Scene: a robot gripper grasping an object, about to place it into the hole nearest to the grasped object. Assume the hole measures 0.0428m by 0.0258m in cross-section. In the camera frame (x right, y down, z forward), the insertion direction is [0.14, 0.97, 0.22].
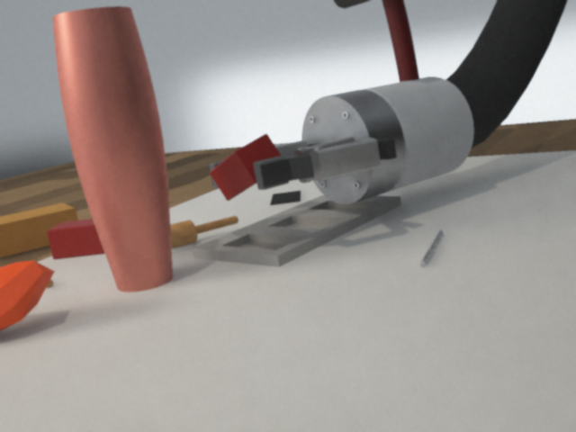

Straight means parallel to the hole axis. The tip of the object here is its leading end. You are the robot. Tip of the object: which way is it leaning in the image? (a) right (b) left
a
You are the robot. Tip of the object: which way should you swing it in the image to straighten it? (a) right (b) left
b
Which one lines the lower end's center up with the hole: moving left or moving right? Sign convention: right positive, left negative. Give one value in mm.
-1.7
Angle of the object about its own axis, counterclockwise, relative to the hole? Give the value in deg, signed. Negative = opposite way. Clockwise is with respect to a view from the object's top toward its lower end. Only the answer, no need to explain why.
-16
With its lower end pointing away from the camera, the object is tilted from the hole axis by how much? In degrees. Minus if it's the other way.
-10
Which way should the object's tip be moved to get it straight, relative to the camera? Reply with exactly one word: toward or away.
away
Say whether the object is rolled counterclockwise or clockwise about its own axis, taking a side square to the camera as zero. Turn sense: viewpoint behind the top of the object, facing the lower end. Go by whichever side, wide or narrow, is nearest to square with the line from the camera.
Counterclockwise
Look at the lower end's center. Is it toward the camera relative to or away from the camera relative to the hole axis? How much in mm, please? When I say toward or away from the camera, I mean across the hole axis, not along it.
Can't tell exactly from this view: probably between 0.0 mm and 10.0 mm away. I'd look again from closer, or from another side.
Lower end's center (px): (256, 183)
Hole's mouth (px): (261, 241)
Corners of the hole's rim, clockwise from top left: (220, 245), (249, 233), (303, 237), (276, 250)
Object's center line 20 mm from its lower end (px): (237, 153)
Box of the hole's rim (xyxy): [220, 233, 303, 250]
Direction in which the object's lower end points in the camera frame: [0.53, 0.84, 0.06]
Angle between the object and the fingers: 105°
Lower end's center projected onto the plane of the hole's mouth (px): (264, 240)
